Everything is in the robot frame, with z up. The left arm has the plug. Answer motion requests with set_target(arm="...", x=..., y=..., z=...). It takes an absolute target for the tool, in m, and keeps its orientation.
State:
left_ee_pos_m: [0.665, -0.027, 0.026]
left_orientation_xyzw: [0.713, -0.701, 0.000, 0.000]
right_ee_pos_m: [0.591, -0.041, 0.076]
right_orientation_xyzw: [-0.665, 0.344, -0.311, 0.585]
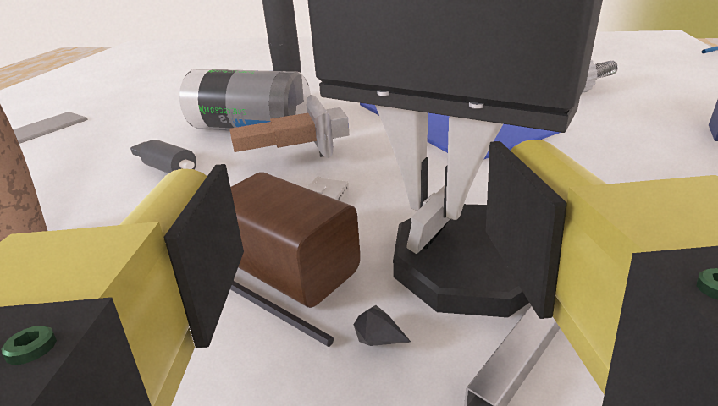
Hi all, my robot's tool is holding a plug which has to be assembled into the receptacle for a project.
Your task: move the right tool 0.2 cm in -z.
set_target(arm="right", x=0.591, y=-0.041, z=0.074)

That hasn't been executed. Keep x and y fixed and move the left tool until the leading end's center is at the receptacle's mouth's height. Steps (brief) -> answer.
Now at [0.665, -0.027, 0.026]
Move by [0.000, 0.000, -0.002]
x: 0.665 + 0.000 = 0.665
y: -0.027 + 0.000 = -0.027
z: 0.026 - 0.002 = 0.024
Final answer: set_target(arm="left", x=0.665, y=-0.027, z=0.024)
